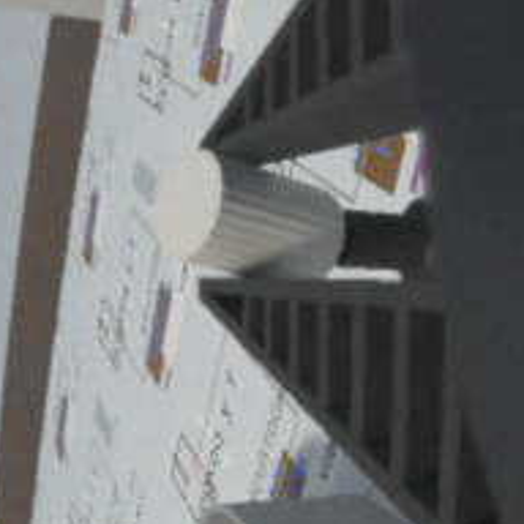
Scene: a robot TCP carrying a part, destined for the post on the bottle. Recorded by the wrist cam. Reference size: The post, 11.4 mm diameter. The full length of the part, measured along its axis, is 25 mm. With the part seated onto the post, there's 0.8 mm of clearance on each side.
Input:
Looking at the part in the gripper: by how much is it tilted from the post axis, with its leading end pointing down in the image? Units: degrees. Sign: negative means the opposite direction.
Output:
9
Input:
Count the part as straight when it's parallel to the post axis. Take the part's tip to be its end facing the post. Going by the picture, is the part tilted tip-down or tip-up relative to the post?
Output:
tip-down
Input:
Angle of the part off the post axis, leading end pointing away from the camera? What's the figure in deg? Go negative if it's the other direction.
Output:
12
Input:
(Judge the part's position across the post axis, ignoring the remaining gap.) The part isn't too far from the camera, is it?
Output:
No, it isn't.
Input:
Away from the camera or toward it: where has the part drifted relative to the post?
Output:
Toward it
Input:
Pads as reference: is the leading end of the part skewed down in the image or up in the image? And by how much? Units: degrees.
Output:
down, 11°
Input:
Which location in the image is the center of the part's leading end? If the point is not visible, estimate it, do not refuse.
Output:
(308, 238)
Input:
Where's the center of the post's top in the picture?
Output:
(340, 238)
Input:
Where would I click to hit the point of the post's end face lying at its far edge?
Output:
(325, 237)
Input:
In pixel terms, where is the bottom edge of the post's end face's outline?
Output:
(337, 268)
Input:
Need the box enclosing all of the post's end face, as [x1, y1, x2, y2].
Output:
[325, 208, 355, 268]
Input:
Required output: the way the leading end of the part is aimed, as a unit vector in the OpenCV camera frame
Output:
[0.81, 0.20, 0.54]
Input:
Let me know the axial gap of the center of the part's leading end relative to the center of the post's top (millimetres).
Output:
14 mm
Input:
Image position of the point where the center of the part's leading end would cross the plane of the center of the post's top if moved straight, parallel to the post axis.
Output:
(376, 243)
